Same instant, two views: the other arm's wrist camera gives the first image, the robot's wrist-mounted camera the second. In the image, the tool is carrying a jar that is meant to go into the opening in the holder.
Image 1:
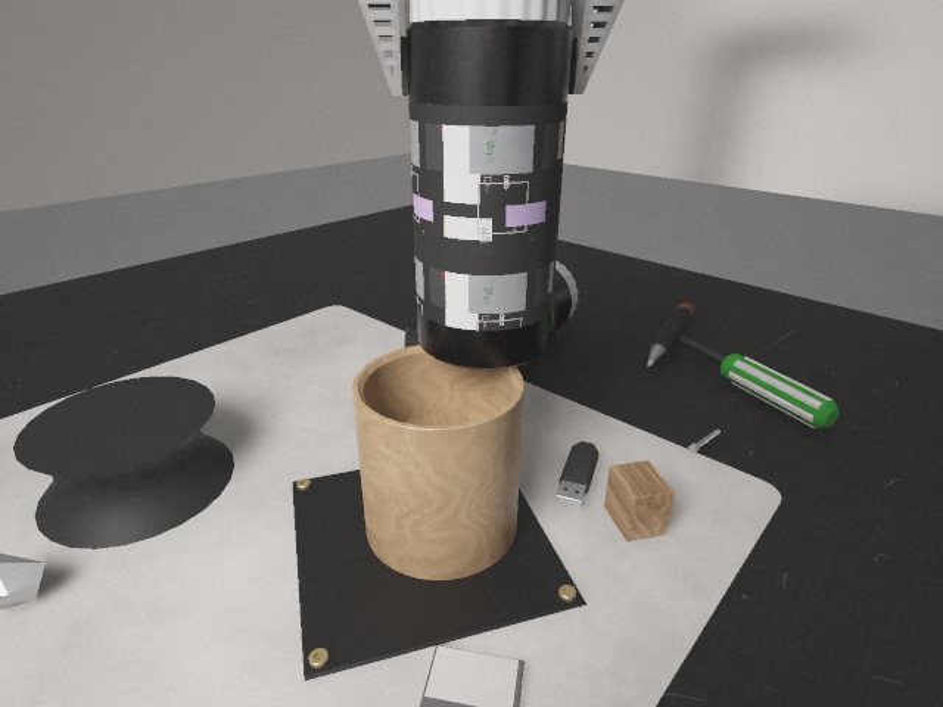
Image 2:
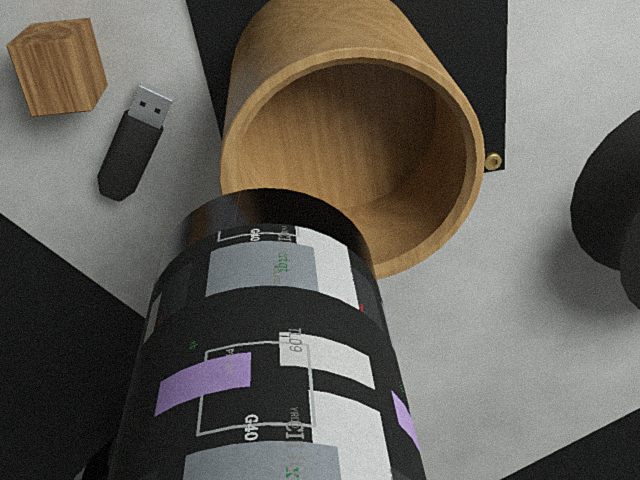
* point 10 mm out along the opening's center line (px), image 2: [358, 200]
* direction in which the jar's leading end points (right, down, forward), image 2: [-0.07, -0.54, 0.84]
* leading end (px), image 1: [483, 340]
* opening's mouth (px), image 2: [353, 180]
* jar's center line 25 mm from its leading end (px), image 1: [484, 287]
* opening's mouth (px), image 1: [438, 380]
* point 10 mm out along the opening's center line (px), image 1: [438, 358]
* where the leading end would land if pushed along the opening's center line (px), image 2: [267, 270]
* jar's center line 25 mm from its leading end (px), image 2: [267, 340]

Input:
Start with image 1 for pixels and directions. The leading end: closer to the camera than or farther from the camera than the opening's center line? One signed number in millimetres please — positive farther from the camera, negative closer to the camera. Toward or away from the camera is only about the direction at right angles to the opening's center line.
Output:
30.2

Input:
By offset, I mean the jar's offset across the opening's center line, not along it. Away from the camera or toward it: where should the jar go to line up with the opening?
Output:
Toward it
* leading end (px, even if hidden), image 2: [267, 276]

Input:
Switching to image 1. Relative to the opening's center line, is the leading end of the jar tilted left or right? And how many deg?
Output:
0 deg

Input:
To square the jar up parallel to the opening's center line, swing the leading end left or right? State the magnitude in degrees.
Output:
0 deg
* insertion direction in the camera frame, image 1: [0.00, 0.89, 0.45]
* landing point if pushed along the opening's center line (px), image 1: [483, 346]
